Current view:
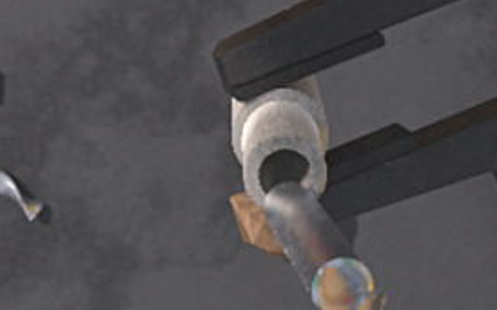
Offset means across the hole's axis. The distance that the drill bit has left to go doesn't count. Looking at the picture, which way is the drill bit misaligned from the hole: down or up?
Down
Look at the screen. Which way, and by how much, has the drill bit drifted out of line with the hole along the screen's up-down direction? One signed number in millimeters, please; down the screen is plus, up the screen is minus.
+4.0 mm
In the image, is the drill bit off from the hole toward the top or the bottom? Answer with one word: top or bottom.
bottom
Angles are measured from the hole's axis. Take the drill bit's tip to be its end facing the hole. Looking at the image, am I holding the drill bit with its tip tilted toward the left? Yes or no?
Yes
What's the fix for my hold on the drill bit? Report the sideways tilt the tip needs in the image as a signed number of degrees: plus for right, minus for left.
7°
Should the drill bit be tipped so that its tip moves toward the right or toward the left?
Its tip should move toward the right.
